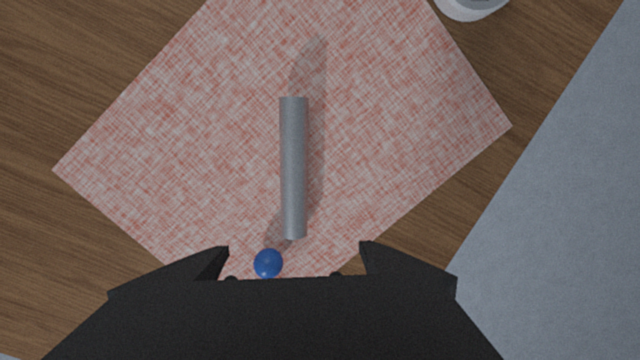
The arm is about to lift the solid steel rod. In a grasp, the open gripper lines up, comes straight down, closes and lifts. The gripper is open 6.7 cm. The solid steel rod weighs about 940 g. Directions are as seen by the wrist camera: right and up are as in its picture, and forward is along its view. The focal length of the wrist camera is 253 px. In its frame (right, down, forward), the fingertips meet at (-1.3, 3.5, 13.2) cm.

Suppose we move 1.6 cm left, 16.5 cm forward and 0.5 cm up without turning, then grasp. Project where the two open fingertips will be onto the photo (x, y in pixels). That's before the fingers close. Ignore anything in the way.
(266, 206) and (323, 205)

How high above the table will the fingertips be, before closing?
1.5 cm

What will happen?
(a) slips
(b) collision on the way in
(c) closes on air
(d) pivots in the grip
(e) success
d

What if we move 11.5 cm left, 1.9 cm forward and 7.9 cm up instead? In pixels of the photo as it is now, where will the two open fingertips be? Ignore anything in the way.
(45, 108) and (161, 106)

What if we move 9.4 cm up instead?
(229, 68) and (358, 66)
